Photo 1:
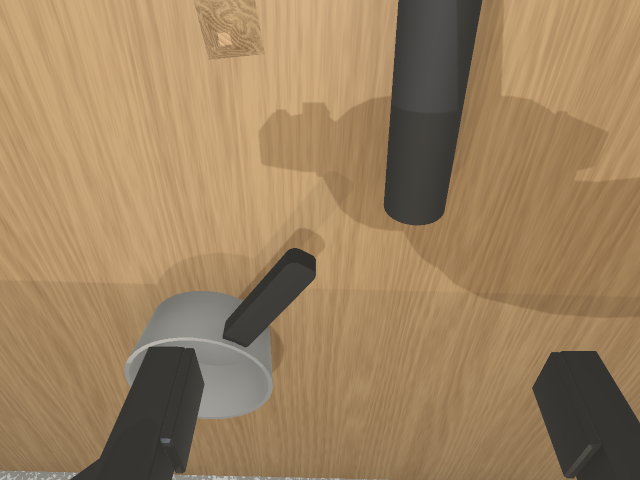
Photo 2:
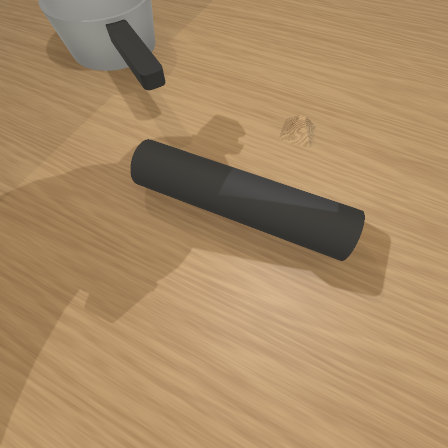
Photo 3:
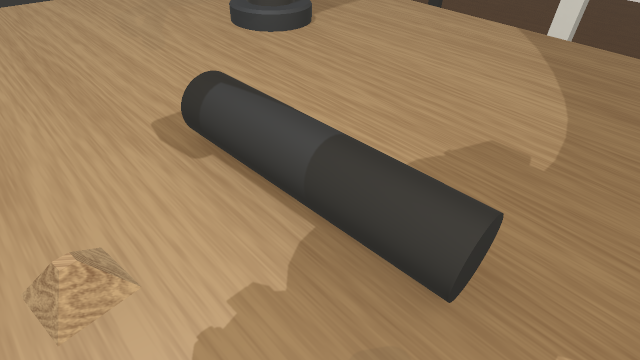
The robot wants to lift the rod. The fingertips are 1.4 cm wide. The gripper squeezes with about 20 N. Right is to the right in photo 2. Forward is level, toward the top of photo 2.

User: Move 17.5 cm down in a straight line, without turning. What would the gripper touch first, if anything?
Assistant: The rod
